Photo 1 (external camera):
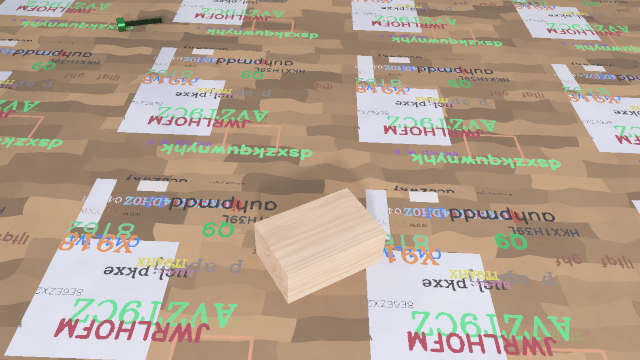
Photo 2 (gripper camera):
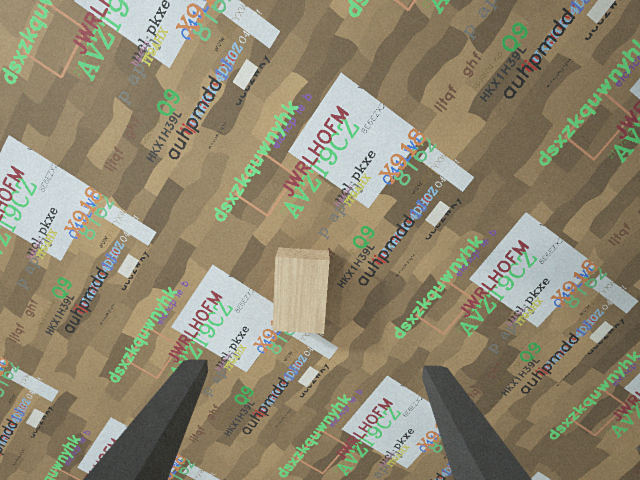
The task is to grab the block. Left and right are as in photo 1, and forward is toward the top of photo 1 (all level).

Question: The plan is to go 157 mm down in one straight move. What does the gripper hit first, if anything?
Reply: Nothing
